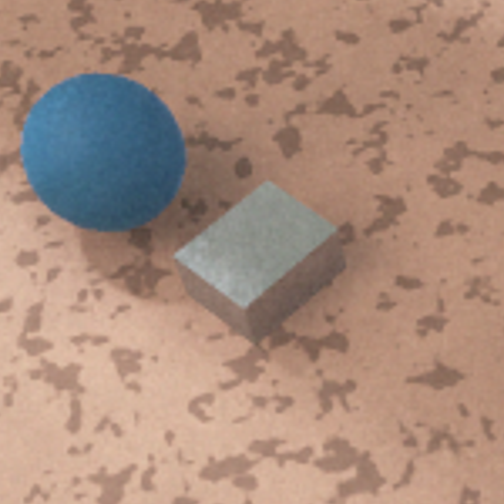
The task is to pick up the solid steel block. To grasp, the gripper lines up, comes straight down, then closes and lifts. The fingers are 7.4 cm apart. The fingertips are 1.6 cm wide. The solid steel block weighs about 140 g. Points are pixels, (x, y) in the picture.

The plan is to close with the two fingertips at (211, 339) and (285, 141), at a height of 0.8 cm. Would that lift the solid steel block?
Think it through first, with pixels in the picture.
Way in: clear.
The fingers overlap it by 0.9 cm from their tips.
Width at the pads: 4.2 cm
Once gripped, the pads press on it about 15° from head-on.
Weight: about 140 g
Center of mass: (261, 261), 0.6 cm horizontally from the middle of where it's gripped
The pads can hold that.
Answer: Yes.
